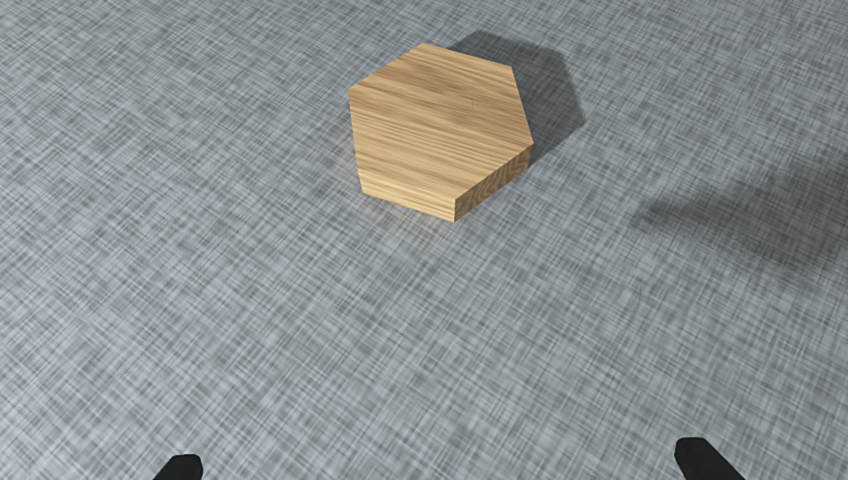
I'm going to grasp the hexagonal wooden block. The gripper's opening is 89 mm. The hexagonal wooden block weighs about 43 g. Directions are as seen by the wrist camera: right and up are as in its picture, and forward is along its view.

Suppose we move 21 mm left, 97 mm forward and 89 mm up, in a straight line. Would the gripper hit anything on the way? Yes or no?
No
